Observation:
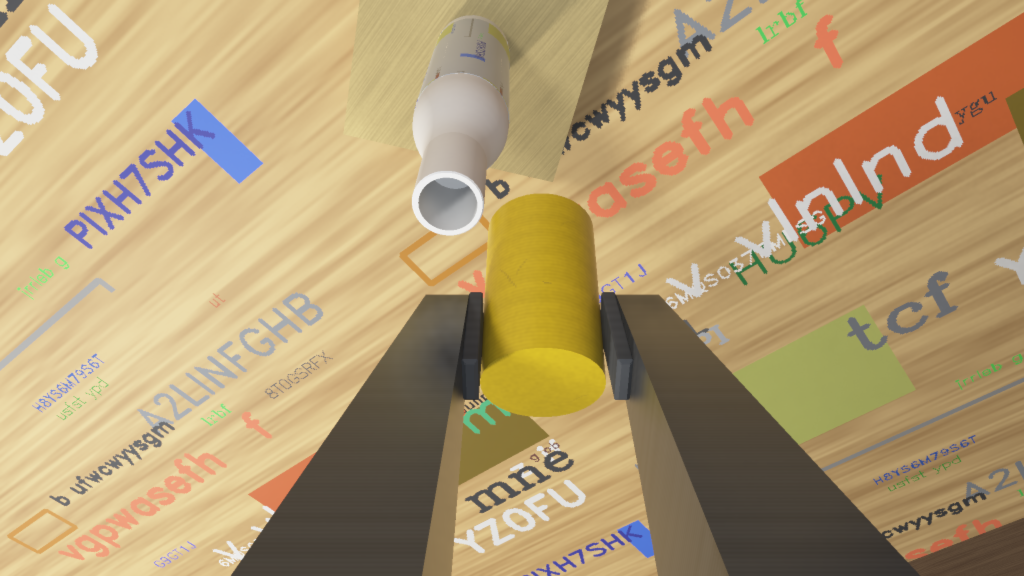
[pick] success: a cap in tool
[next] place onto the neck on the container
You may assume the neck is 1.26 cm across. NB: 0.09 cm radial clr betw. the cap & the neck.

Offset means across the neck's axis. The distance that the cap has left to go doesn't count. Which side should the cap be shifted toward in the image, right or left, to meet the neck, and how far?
Left, 16.1 mm

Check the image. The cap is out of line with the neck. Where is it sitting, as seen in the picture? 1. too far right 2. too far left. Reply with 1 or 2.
1

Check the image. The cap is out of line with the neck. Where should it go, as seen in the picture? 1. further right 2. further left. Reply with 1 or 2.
2

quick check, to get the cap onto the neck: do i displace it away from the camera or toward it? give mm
toward the camera, 0.9 mm

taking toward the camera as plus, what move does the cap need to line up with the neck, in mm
+0.9 mm

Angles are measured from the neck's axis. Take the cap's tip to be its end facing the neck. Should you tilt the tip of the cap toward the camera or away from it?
away
